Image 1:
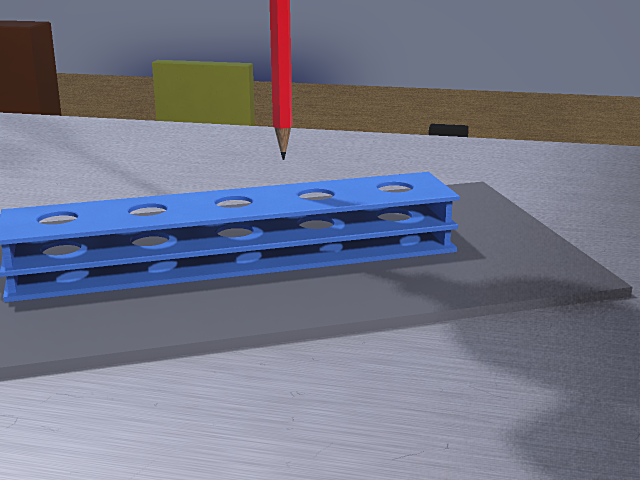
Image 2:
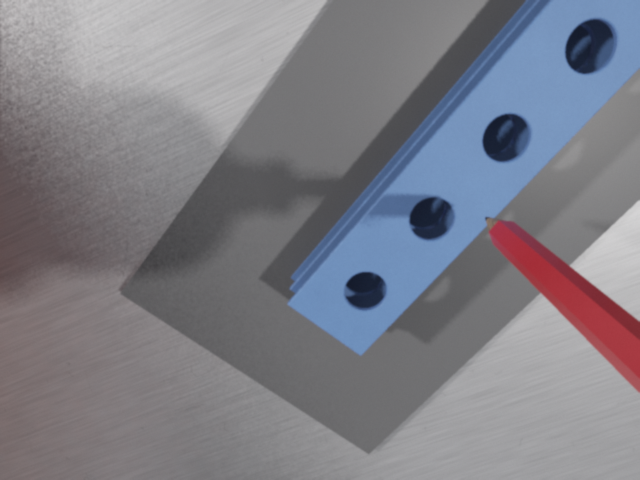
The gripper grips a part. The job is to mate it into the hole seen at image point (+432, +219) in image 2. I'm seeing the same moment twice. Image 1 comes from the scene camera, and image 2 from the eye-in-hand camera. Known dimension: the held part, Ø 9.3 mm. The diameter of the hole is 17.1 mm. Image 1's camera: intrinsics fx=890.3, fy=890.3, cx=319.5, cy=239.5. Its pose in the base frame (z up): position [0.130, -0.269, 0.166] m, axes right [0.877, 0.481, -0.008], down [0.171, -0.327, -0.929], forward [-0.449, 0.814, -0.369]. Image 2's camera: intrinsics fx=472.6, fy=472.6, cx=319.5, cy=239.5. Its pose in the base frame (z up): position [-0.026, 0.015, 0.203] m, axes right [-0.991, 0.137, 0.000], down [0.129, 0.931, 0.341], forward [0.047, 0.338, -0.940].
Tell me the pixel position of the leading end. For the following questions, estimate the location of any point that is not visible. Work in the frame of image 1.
(283,159)
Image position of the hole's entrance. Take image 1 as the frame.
(316,193)
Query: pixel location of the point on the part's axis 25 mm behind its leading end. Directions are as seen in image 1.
(282,106)
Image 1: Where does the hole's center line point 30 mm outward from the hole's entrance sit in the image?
(315,130)
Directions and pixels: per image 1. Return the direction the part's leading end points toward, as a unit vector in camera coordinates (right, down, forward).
[0.01, 0.93, 0.37]
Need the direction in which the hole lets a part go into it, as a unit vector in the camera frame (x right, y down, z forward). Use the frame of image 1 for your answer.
[0.01, 0.93, 0.37]
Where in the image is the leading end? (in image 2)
(486,217)
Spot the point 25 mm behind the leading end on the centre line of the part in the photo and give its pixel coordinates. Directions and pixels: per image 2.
(514,243)
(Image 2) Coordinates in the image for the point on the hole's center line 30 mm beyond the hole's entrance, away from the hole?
(453,248)
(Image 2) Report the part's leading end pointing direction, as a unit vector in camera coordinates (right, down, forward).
[0.00, -0.34, 0.94]
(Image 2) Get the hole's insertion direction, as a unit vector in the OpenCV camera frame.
[0.00, -0.34, 0.94]
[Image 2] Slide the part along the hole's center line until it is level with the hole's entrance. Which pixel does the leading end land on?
(472,205)
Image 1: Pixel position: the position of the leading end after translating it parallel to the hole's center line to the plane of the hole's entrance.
(284,190)
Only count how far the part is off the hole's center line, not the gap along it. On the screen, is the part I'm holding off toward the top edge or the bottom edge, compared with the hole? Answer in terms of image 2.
top
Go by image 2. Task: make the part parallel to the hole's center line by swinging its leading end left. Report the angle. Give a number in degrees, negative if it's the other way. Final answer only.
0
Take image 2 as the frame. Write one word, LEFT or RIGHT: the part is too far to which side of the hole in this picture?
RIGHT
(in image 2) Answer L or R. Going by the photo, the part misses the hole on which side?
R
